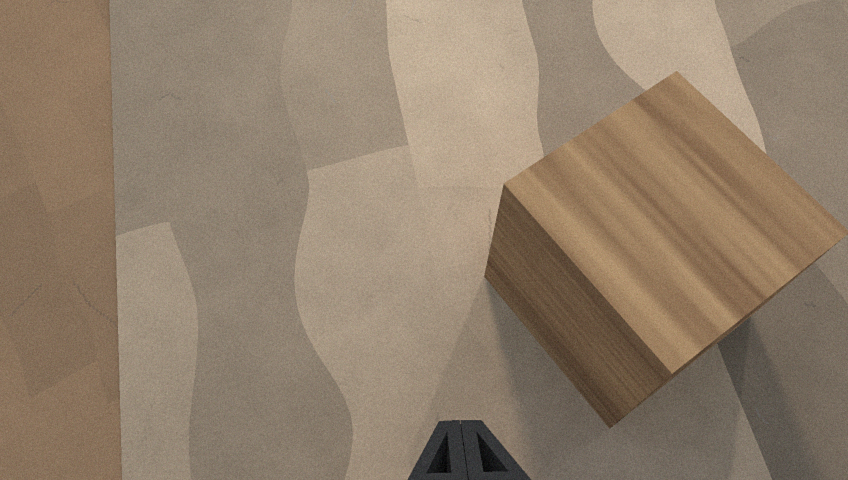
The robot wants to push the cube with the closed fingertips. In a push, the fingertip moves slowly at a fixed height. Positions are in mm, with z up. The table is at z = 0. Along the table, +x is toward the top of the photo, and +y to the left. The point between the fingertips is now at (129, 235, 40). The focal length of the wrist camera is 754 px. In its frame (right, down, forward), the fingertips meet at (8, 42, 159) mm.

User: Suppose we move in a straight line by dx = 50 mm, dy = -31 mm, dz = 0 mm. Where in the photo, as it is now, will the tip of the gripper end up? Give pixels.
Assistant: (585, 227)

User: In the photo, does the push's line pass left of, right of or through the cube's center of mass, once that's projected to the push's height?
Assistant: Left of it

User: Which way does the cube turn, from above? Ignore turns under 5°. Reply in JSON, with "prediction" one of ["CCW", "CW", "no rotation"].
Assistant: {"prediction": "CW"}
